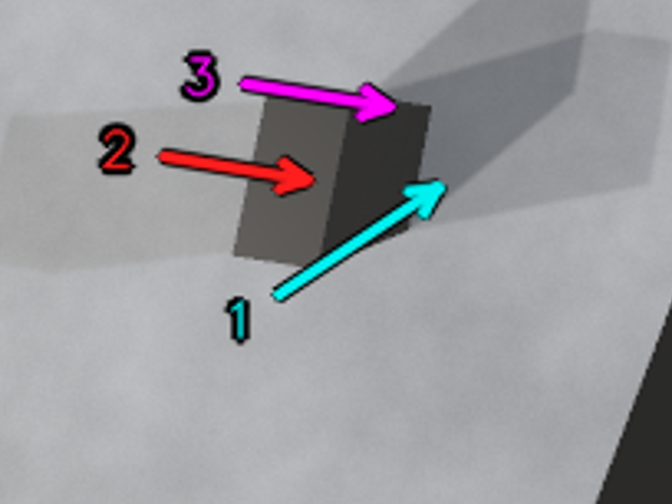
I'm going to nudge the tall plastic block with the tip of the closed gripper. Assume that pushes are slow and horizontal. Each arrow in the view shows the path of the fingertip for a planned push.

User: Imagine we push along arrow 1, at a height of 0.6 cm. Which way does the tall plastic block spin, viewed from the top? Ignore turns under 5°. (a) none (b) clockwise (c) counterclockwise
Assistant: c
